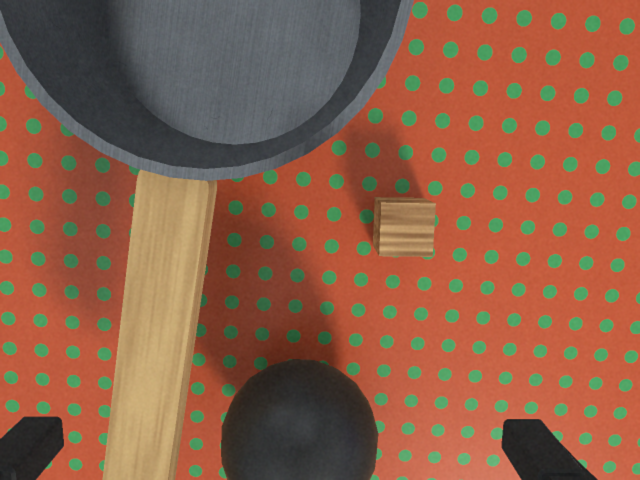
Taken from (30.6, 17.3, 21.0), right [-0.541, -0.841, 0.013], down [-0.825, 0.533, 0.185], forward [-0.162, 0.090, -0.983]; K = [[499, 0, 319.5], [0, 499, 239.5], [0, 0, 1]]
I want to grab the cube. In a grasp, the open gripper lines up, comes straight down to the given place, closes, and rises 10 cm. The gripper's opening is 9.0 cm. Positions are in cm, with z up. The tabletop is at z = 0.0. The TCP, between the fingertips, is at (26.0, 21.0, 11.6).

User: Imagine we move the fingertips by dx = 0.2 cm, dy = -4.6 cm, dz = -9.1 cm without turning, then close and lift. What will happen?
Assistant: The fingers miss it, and close on air.
